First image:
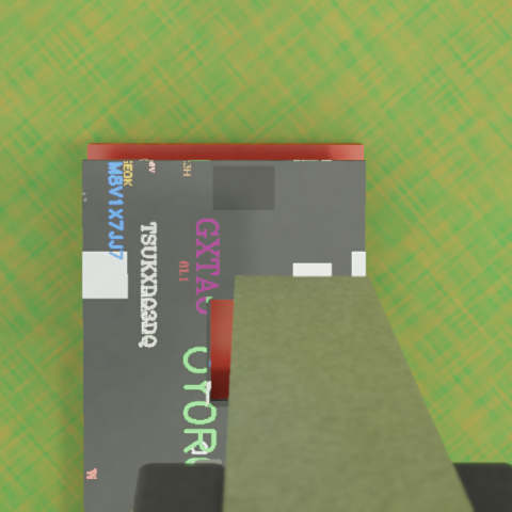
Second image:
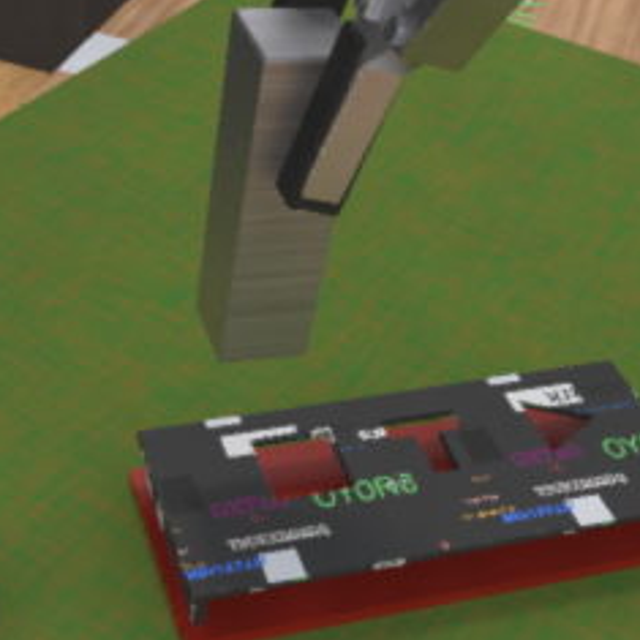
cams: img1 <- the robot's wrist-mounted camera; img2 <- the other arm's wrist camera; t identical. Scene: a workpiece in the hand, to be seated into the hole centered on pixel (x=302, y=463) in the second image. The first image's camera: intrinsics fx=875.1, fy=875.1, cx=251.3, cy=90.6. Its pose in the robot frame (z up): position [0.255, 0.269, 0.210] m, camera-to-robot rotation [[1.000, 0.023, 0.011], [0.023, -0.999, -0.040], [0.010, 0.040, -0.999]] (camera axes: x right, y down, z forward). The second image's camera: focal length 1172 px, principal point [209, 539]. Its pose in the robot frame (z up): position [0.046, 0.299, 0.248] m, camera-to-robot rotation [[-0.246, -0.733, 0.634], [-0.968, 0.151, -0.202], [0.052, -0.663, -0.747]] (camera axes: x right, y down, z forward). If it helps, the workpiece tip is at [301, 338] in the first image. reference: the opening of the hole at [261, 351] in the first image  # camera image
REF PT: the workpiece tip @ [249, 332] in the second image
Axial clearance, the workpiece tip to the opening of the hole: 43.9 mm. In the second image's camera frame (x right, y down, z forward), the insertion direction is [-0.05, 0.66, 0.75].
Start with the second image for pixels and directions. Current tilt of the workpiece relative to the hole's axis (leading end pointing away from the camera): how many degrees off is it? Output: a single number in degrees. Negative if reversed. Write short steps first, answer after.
Leading end at [249, 332]
50 mm back along its center line: [280, 149]
If it were straight, that would be at [267, 149]
The difference has a component of 2.0 px away from the camera
At about 2.42 px/mm, that's 2.0 / 2.42 = 0.8 mm
Its back end leans asin(0.8 / 50) = 1° that way, so its leading end points toward the camera
Answer: -1

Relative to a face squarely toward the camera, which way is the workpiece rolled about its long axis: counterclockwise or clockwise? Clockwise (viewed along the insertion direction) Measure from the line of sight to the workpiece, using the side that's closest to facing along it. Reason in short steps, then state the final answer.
Across its leading end, its midline runs from [209, 336] to [288, 329]
Square to the camera, that would run from [208, 325] to [290, 339]
So it's rolled about 23° counterclockwise
Answer: Counterclockwise

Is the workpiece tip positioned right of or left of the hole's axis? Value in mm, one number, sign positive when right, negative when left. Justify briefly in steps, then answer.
Leading end at [249, 332], hole at [302, 463]
Gap along the axis ≈ 43.9 mm
Pushed straight in, it lands at [237, 459]
Its miss has a component of 65.4 px left
Scale that way ≈ 3.62 px/mm
Offset = 65.4 / 3.62 = 18.1 mm
Answer: -18.1

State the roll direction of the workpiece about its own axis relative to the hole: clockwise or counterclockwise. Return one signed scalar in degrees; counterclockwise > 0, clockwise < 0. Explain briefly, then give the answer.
Across its leading end, its midline runs from [209, 336] to [288, 329]
Matched to the hole, that would run from [209, 336] to [288, 329]
So it's rolled about 0°
Answer: 0

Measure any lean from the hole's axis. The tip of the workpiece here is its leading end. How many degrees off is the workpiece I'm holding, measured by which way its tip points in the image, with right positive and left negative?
-3°
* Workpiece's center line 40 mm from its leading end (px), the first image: [320, 463]
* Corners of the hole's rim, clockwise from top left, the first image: [210, 300], [313, 300], [313, 402], [210, 402]
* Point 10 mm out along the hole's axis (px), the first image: [263, 368]
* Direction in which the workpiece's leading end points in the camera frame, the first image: [0.00, -0.10, 1.00]
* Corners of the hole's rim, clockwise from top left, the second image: [251, 441], [327, 430], [354, 485], [276, 498]
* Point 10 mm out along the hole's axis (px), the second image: [306, 437]
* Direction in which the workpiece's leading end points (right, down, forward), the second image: [-0.11, 0.67, 0.74]
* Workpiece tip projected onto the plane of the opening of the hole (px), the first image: [287, 273]
